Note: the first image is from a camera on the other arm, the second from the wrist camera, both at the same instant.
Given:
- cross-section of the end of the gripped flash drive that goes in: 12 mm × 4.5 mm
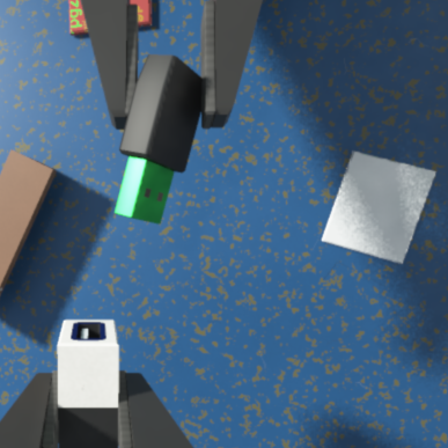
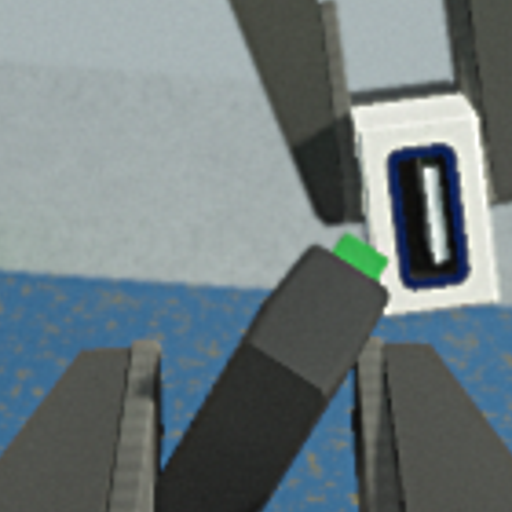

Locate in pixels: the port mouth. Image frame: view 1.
(88, 330)
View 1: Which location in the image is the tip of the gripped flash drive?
(138, 219)
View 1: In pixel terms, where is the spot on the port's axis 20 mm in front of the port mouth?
(88, 238)
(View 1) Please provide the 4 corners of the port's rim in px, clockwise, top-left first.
(78, 323), (100, 323), (100, 338), (76, 338)
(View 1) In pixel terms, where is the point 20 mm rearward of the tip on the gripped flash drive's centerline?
(162, 125)
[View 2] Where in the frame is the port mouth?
(428, 217)
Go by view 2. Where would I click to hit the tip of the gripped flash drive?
(333, 301)
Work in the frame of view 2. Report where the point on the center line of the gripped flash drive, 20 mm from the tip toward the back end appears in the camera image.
(276, 388)
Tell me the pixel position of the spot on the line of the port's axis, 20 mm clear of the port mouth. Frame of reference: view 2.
(450, 271)
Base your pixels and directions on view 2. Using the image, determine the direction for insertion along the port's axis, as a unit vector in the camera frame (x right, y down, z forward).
[-0.03, -0.10, 0.99]
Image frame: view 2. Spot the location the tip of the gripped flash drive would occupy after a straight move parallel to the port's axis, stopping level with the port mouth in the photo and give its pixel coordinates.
(325, 230)
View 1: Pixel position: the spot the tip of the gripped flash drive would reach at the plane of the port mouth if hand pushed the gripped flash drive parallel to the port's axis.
(137, 330)
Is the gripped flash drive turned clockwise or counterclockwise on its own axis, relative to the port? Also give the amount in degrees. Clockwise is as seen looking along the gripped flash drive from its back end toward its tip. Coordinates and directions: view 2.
37 deg clockwise
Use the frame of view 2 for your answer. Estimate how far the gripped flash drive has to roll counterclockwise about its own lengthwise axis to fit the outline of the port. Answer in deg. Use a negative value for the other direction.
+37
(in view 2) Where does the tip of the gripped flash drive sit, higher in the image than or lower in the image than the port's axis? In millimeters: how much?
1.3 mm lower
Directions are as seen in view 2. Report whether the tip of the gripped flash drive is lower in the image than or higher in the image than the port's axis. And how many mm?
1.3 mm lower
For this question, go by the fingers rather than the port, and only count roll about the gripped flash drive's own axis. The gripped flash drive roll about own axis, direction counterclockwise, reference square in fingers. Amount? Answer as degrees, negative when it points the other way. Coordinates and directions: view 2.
-30
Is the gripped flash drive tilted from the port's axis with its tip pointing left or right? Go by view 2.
Right
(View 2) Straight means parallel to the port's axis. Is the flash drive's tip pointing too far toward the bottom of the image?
No
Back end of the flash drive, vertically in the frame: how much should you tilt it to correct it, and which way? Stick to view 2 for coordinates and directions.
2°, up
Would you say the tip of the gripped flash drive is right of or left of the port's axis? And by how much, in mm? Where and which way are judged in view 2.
10.4 mm left
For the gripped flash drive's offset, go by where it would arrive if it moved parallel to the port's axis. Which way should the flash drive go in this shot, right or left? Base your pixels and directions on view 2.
It should go right.
